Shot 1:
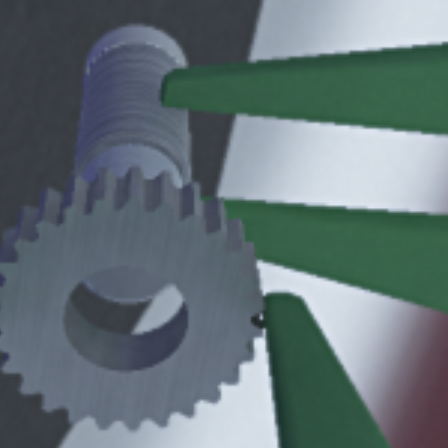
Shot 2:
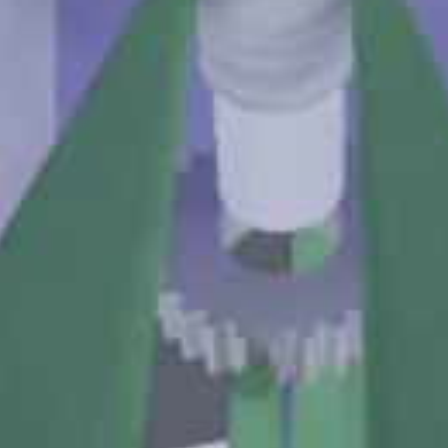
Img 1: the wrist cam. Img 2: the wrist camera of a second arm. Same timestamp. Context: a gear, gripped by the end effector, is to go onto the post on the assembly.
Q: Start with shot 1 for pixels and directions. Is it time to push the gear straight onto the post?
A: Yes. It's lined up and straight, so slide it straight on.
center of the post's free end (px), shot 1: [128, 259]
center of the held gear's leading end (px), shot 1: [127, 284]
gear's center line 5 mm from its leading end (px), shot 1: [126, 309]
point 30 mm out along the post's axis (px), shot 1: [121, 426]
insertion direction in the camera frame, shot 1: [-0.03, -0.42, 0.91]
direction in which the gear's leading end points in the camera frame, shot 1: [-0.03, -0.42, 0.91]
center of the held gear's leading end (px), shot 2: [281, 224]
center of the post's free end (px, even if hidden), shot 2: [281, 188]
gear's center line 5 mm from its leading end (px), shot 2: [282, 256]
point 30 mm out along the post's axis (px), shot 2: [287, 372]
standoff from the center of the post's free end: 5.4 mm
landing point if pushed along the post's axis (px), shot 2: [280, 188]
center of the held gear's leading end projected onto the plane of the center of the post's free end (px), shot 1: [128, 258]
